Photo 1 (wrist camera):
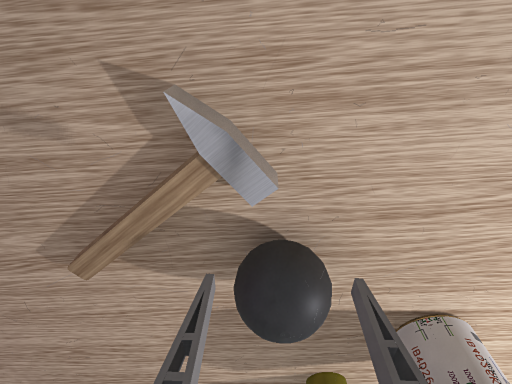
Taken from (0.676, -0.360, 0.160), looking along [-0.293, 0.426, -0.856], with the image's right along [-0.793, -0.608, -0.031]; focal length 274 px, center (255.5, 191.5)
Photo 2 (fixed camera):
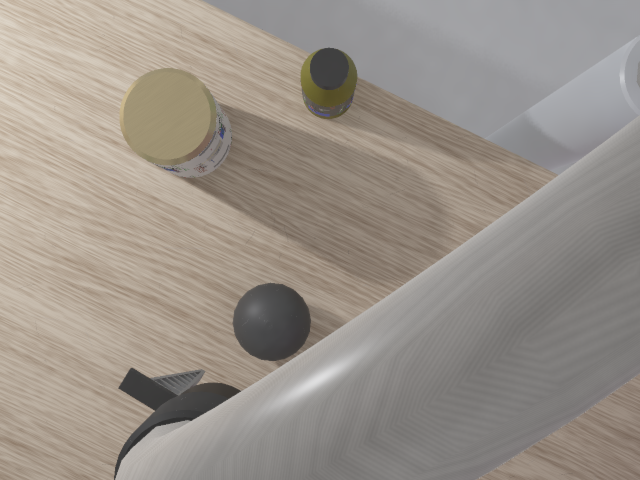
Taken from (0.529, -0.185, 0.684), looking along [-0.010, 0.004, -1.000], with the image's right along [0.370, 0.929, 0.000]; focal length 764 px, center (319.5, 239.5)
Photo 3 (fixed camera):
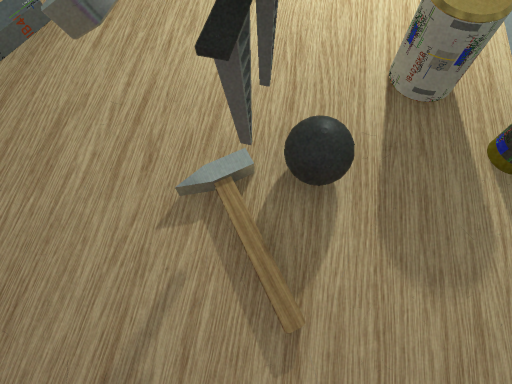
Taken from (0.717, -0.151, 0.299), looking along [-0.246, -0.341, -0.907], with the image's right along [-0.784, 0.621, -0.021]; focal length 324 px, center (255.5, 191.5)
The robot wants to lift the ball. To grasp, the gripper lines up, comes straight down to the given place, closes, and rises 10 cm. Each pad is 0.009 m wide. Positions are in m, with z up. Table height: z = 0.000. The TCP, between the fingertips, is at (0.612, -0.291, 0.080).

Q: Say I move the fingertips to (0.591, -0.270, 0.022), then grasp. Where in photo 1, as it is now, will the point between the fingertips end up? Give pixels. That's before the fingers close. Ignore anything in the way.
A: (282, 244)

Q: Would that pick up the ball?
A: No.

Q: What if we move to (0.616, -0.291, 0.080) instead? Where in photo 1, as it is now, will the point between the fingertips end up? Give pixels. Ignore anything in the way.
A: (276, 279)

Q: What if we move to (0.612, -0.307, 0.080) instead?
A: (308, 264)

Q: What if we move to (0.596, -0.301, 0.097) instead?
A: (334, 323)

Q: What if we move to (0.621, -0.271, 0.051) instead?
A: (243, 253)
